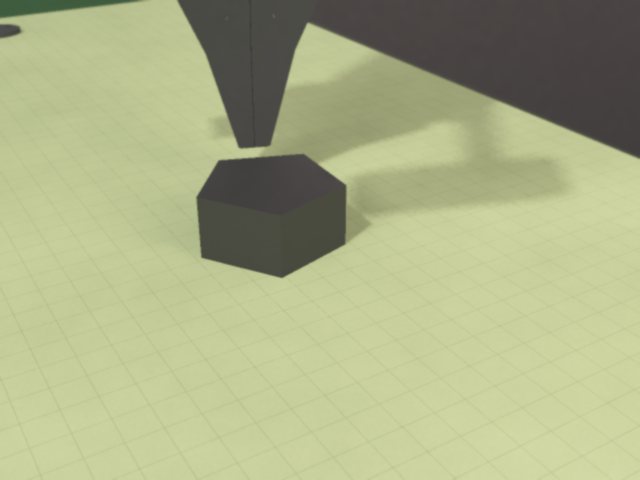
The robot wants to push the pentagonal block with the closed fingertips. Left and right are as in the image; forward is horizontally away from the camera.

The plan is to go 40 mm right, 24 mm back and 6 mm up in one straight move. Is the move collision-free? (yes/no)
yes
